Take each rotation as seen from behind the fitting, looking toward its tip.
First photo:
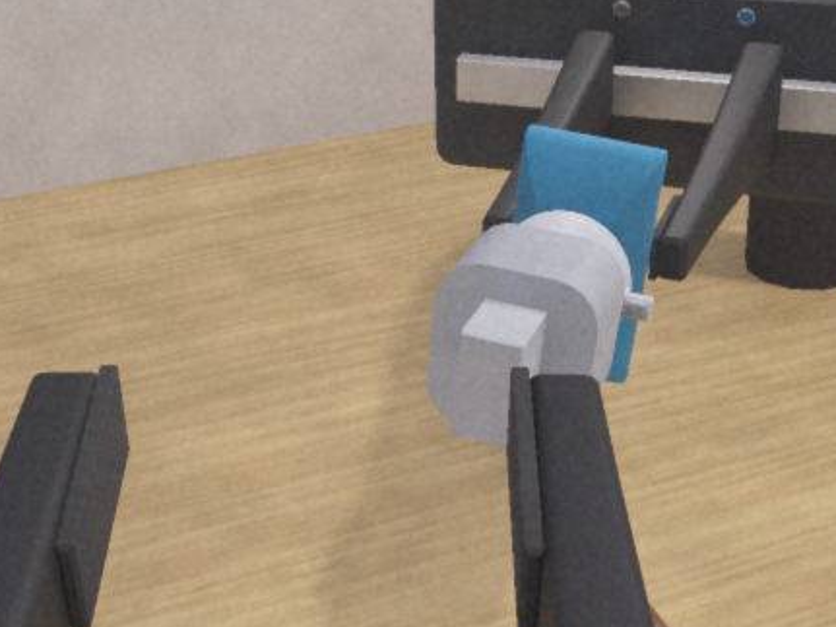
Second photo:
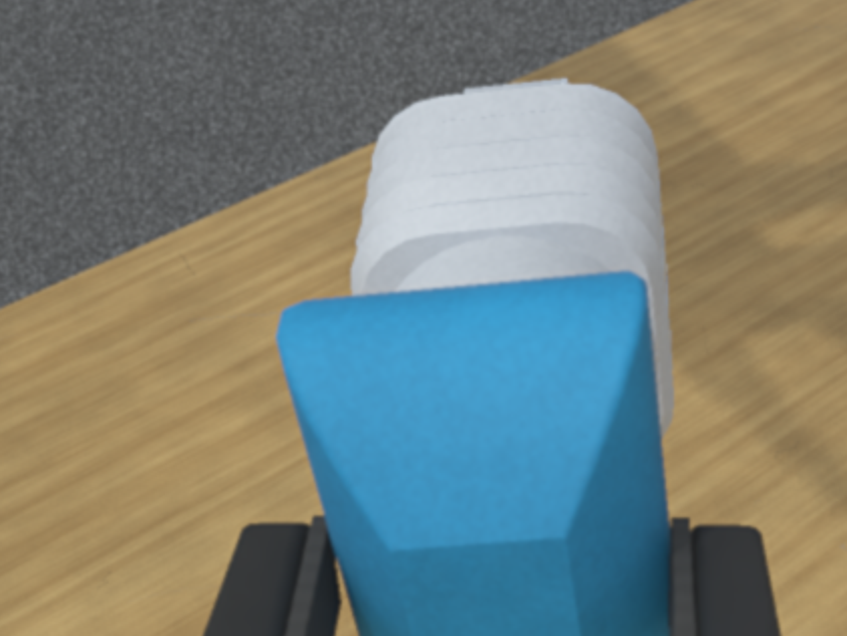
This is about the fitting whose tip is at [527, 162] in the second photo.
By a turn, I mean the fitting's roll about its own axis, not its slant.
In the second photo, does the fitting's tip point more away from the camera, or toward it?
Away
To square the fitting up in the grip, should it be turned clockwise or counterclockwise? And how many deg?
6° clockwise
